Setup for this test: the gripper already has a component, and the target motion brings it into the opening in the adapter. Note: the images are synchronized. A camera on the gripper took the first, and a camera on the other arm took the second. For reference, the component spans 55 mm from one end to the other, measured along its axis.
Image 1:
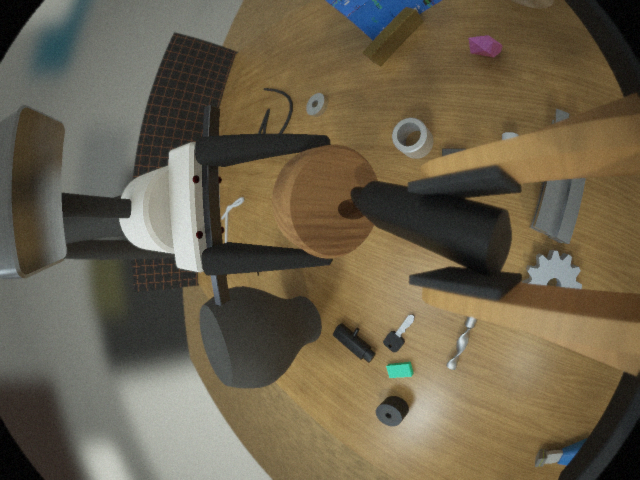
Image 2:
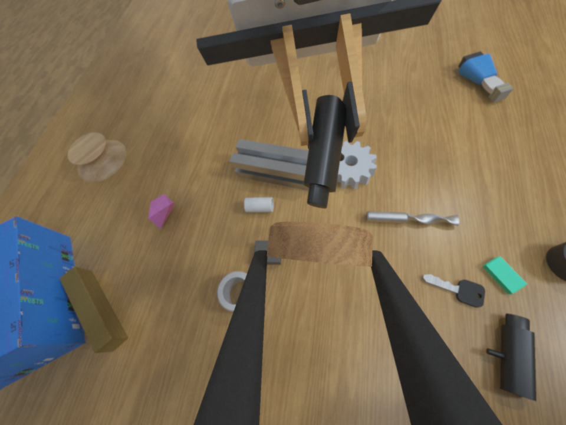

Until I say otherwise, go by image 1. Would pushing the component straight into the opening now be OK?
Not yet. Tilt the component's rear end 4.2° up in the image and 2.8° farther from the camera, pivoting on its tip. Turn it 30.7° counterclockwise, as seen from its rear end. Shift the component 4.2 mm down in the image and 4.8 mm farther from the camera. Then guide it straight in.
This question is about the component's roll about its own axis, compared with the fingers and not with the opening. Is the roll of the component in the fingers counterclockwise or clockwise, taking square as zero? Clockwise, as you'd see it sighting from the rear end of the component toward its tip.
clockwise
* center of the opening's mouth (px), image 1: (353, 209)
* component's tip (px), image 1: (363, 201)
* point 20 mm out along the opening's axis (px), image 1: (385, 216)
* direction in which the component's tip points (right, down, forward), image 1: [-0.43, -0.31, 0.85]
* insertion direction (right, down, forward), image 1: [-0.49, -0.24, 0.84]
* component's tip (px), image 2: (317, 206)
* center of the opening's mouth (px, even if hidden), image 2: (323, 229)
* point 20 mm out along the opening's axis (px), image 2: (326, 192)
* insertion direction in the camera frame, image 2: [-0.09, 0.99, -0.14]
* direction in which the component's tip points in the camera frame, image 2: [-0.16, 0.98, -0.08]
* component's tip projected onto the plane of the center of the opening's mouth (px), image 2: (315, 228)
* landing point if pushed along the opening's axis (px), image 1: (346, 198)
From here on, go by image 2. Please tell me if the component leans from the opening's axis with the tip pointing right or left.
left
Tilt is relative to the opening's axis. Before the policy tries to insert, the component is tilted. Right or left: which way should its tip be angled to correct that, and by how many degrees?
Right, 4.1 degrees
